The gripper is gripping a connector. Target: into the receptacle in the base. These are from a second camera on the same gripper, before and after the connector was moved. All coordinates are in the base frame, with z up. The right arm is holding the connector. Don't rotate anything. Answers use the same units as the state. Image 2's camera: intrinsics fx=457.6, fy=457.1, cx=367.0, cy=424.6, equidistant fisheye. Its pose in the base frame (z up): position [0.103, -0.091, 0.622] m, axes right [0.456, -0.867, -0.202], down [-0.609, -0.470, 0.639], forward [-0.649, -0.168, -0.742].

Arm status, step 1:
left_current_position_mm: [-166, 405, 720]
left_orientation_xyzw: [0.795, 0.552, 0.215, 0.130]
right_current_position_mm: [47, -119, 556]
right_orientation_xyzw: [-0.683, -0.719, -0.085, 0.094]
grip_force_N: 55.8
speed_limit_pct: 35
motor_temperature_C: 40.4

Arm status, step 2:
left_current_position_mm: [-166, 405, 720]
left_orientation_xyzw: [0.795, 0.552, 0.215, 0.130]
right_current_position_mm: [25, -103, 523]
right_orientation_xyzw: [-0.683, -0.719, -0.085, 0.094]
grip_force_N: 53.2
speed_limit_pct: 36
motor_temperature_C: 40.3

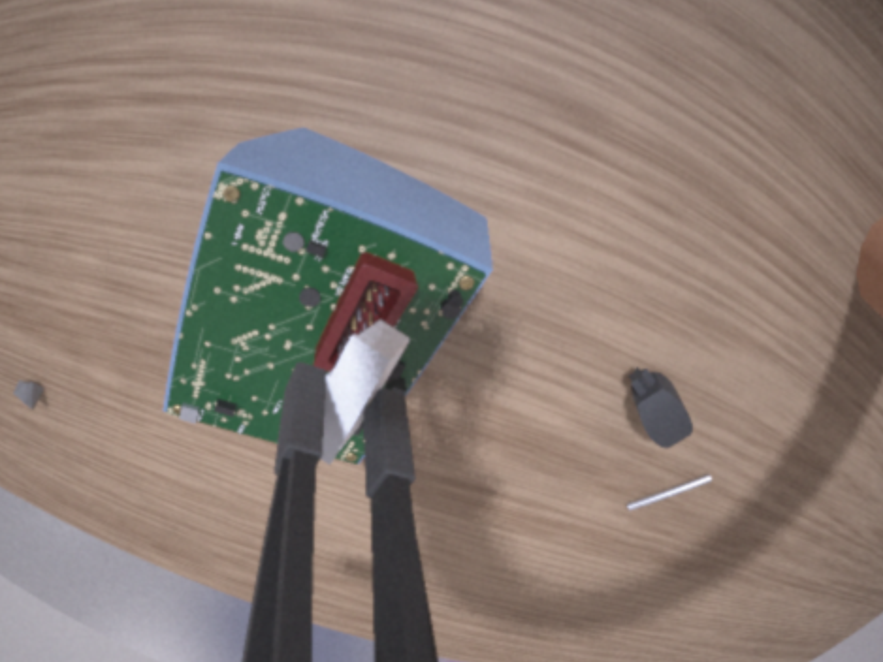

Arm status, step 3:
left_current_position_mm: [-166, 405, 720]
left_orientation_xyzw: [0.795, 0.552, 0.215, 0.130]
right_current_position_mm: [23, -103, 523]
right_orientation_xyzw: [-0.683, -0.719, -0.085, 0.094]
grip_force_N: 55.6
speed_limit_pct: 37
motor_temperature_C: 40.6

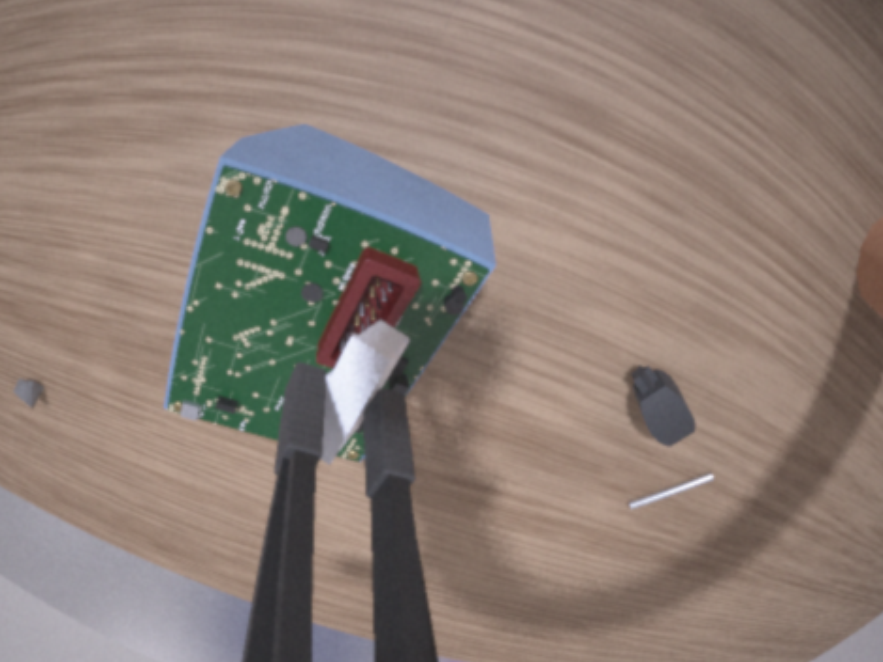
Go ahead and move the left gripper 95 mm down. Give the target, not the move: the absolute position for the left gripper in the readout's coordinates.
[-166, 405, 625]
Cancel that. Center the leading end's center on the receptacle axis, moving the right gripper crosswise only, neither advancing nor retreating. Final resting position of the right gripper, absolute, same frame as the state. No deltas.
[28, -100, 524]
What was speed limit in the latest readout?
37%
